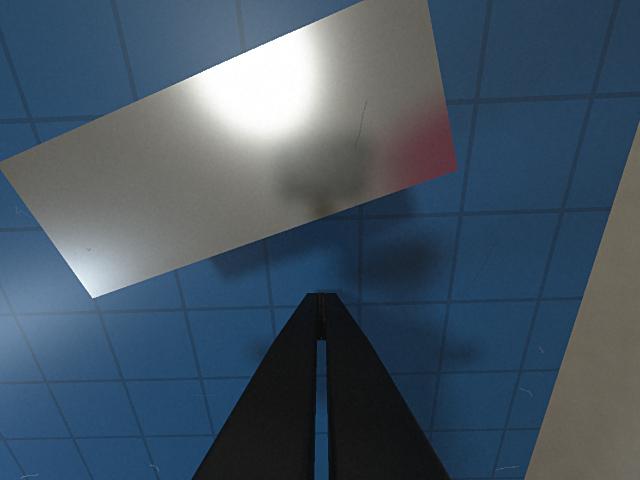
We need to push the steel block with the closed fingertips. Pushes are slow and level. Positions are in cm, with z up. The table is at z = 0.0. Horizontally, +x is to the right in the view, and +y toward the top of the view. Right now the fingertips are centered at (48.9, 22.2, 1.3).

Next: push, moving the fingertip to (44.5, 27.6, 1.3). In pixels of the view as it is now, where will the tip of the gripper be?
(220, 192)

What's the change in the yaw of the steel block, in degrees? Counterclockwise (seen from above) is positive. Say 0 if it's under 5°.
-28
